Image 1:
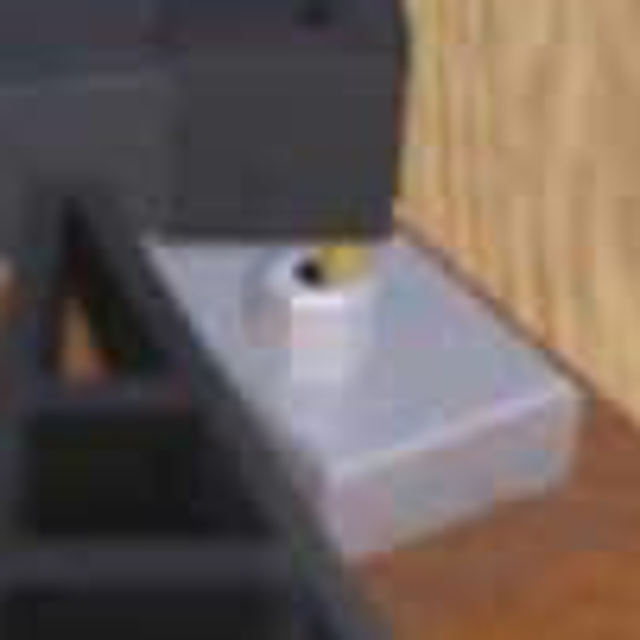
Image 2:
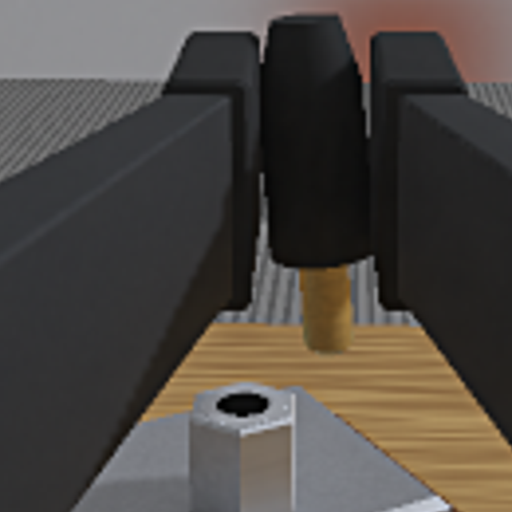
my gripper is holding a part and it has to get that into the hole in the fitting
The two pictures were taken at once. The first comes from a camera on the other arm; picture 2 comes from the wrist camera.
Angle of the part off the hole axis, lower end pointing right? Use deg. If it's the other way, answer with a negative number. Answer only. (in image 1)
-1
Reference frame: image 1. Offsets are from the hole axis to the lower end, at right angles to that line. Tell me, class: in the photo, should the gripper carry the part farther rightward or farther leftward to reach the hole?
It should carry it farther leftward.
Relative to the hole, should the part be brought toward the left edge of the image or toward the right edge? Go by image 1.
It should be brought toward the left edge.
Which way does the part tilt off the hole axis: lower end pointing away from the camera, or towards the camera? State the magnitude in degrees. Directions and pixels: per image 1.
towards, 4 degrees
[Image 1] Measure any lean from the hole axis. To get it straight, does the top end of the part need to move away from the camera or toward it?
Toward
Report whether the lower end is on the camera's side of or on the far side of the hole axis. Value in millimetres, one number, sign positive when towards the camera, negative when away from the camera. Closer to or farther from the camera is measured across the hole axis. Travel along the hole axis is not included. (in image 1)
9.3
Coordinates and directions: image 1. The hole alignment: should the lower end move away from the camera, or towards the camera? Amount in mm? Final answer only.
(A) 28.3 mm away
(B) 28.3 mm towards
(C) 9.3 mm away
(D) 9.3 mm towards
C
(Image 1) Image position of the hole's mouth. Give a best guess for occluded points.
[318, 273]
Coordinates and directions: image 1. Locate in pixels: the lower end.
[342, 279]
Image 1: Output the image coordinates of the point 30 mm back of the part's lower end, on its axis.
[360, 33]
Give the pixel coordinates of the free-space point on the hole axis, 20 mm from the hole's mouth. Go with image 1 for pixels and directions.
[325, 122]
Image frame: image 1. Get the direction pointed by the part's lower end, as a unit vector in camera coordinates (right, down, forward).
[-0.08, 0.96, 0.27]
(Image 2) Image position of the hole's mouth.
[243, 404]
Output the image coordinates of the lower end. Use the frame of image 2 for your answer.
[329, 349]
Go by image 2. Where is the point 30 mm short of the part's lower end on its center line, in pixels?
[309, 81]
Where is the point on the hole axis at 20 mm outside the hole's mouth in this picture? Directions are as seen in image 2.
[242, 226]
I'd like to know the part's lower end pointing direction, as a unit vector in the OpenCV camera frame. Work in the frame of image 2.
[0.07, 0.99, 0.08]
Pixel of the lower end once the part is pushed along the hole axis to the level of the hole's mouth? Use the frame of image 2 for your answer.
[329, 396]
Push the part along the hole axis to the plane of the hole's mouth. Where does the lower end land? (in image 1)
[340, 320]
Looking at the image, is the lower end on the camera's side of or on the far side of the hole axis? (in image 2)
far side
